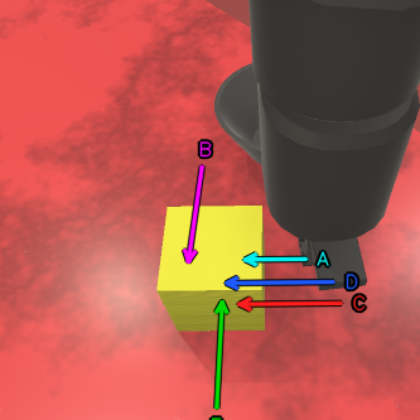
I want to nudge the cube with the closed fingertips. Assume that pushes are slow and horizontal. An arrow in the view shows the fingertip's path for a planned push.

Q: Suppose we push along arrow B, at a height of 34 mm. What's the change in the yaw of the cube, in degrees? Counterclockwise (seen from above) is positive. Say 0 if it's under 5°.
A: 34
